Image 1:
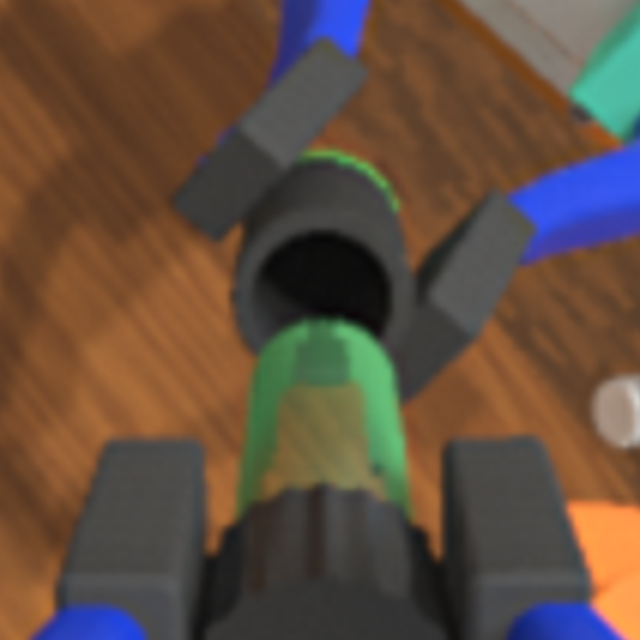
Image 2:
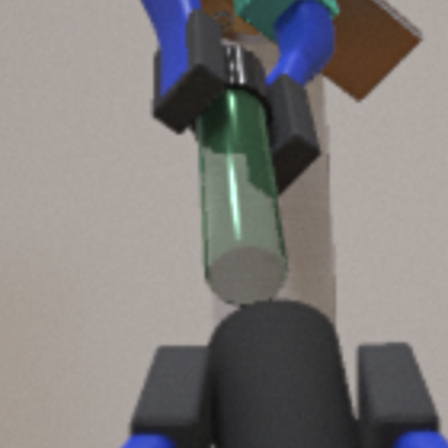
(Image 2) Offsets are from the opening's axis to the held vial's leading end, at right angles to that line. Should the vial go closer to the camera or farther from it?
Closer

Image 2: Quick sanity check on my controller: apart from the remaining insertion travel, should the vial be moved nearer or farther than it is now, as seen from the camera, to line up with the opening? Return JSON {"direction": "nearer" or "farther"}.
{"direction": "nearer"}

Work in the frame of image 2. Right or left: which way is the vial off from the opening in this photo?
It's off to the left.

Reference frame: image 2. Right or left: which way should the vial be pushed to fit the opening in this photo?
It should be pushed to the right.
